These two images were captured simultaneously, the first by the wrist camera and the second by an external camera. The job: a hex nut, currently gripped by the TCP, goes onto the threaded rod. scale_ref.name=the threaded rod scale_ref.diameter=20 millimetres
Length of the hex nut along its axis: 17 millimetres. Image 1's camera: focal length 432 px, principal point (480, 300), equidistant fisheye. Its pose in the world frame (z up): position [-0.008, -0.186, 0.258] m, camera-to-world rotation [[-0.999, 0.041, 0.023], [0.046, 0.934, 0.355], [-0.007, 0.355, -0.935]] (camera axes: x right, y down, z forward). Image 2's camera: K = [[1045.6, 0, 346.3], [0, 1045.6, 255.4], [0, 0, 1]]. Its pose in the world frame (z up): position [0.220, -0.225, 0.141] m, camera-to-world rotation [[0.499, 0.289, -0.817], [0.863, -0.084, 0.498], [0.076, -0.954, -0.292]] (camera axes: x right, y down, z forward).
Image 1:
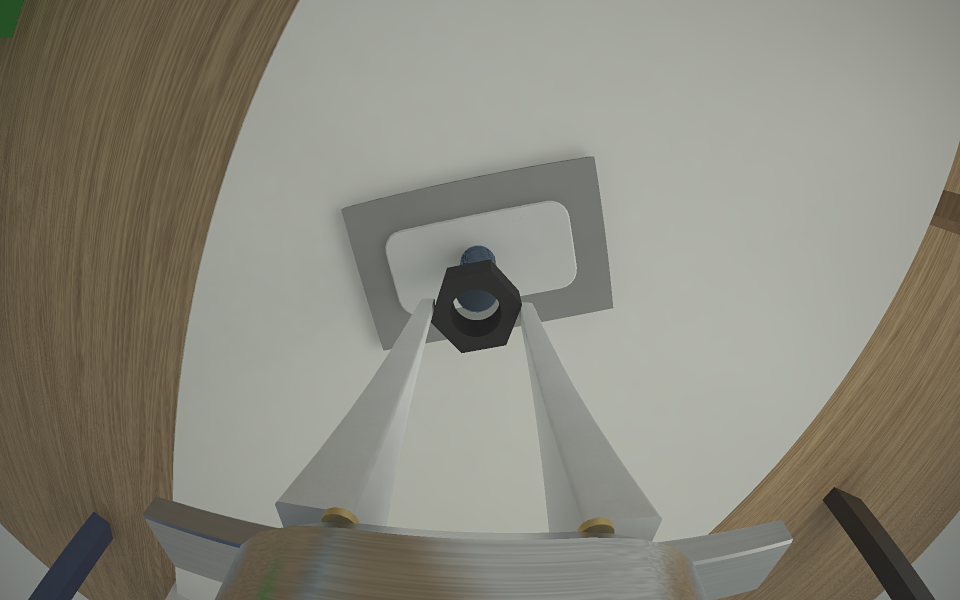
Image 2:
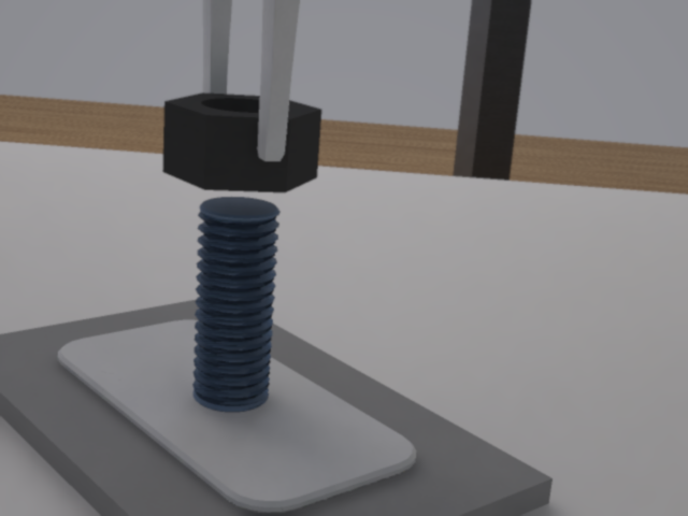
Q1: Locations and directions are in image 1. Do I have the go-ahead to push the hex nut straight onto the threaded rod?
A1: Yes. It's lined up and straight, so guide it straight on.
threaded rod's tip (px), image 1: (476, 292)
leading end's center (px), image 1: (476, 298)
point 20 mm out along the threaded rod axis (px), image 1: (476, 309)
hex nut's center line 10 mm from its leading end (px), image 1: (476, 307)
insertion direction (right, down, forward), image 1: [0.01, -0.36, 0.93]
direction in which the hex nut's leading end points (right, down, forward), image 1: [0.01, -0.36, 0.93]
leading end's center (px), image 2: (240, 175)
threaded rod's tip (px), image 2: (239, 205)
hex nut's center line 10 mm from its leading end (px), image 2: (242, 134)
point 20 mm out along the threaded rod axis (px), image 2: (243, 123)
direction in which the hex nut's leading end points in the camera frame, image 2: [-0.08, 0.95, 0.29]
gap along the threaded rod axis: 0.74 cm
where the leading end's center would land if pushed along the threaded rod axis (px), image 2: (239, 205)
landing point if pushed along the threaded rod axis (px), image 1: (476, 292)
